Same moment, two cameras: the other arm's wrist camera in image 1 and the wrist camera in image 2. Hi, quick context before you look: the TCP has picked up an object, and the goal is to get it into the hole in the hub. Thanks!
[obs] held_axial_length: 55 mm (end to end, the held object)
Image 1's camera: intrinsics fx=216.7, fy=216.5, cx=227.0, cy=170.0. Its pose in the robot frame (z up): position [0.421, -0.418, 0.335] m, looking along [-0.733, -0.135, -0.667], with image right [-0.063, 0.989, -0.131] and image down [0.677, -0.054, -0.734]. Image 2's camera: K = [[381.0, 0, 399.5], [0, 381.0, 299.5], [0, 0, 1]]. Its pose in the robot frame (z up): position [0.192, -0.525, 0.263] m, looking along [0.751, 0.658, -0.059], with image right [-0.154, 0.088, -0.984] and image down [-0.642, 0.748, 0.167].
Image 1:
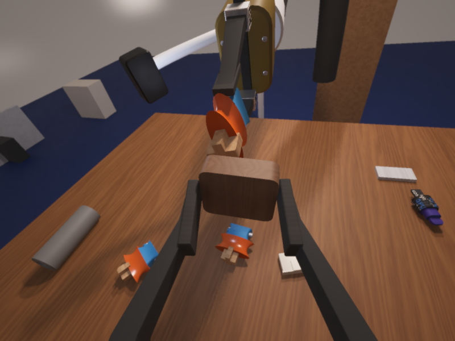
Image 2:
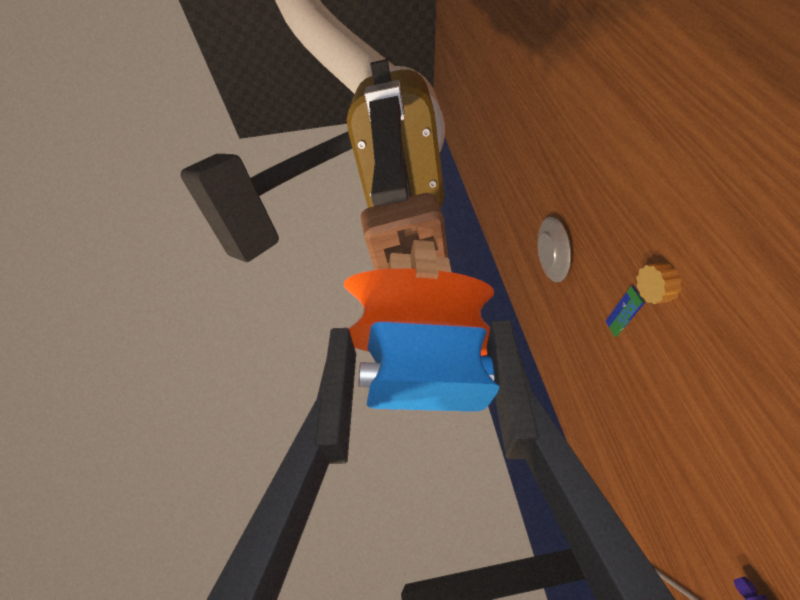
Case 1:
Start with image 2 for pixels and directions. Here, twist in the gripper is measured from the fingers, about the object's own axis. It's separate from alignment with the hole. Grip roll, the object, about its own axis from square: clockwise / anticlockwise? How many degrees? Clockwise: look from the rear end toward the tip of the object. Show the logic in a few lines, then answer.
Across its tip, its midline runs from [390, 259] to [444, 264]
Square in the fingers, that would run from [390, 264] to [445, 259]
So it's rolled about 12° clockwise
Answer: Clockwise, 12 degrees

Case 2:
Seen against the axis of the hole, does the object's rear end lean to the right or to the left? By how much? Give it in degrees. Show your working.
Tip at [417, 262]
50 mm back along its center line: [430, 380]
If it were straight, that would be at [454, 376]
The difference has a component of 24.6 px to the left
At about 3.46 px/mm, that's 24.6 / 3.46 = 7.1 mm
Its rear end leans asin(7.1 / 50) = 8° that way, so its tip points to the right
Answer: Left, 8 degrees

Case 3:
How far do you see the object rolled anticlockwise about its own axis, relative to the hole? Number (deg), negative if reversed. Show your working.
Across its tip, its midline runs from [390, 259] to [444, 264]
Matched to the hole, that would run from [390, 266] to [445, 257]
So it's rolled about 19° clockwise
Answer: -19

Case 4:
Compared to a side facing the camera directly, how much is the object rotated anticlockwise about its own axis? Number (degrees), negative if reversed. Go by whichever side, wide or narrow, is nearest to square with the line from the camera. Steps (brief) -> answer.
Across its tip, its midline runs from [390, 259] to [444, 264]
Square to the camera, that would run from [390, 265] to [445, 259]
So it's rolled about 15° clockwise
Answer: -15

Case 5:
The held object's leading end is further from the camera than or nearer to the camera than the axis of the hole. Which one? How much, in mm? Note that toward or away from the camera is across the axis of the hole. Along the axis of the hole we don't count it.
Nearer, 10.9 mm

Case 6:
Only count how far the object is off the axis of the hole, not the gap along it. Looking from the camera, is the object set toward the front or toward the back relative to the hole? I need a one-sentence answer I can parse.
It is set toward the front.

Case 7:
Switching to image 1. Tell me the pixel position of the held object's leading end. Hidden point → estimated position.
[222, 155]

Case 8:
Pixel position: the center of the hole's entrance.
[233, 178]

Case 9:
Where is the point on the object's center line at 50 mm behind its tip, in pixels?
[233, 111]

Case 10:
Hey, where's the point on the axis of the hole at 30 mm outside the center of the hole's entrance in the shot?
[240, 148]

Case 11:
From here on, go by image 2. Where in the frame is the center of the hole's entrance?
[411, 249]

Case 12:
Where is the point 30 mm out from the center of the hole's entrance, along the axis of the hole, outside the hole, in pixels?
[427, 300]

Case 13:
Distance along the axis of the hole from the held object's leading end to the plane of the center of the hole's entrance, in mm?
19.9 mm

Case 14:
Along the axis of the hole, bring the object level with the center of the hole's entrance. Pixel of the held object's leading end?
[407, 229]

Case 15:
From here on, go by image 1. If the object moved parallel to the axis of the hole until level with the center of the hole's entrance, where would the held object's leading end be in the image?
[215, 176]
